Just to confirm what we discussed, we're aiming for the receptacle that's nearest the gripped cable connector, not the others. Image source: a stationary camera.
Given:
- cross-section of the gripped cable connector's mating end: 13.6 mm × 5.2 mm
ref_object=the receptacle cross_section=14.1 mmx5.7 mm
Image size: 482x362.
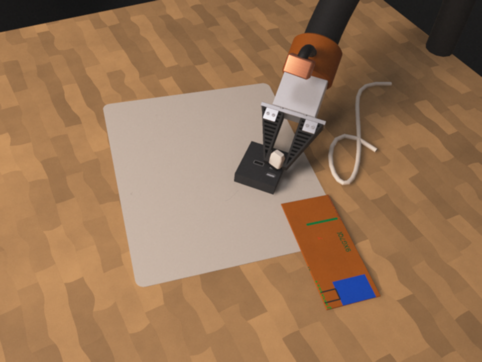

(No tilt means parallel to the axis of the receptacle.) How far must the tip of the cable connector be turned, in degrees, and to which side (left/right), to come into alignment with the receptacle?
6 degrees, right
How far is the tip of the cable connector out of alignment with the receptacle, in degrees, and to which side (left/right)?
6 degrees, left
